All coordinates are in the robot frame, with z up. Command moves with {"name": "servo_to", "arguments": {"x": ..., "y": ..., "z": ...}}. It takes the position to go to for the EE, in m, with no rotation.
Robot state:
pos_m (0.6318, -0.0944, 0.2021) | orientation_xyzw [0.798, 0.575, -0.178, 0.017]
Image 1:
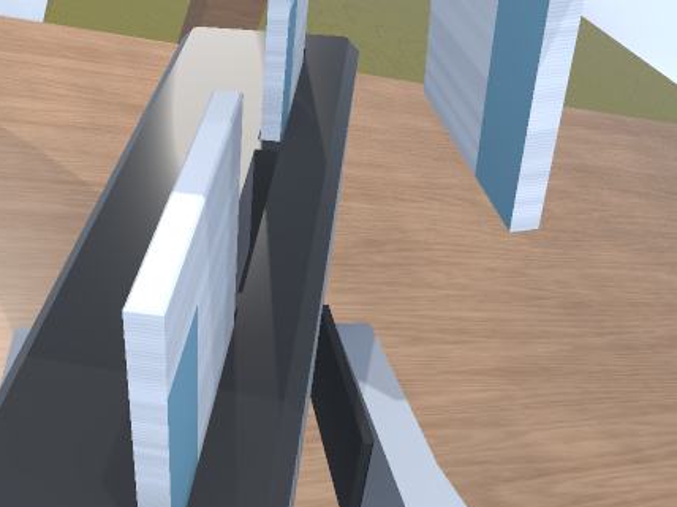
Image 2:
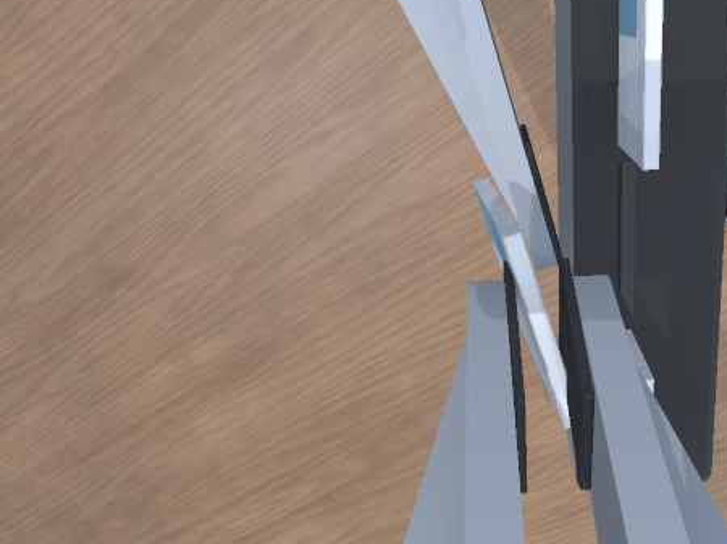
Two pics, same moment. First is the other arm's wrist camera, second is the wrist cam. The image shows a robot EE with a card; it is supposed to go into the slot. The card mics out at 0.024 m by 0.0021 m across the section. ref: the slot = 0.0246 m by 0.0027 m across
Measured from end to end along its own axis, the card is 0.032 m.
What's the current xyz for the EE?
(0.6318, -0.0944, 0.2021)
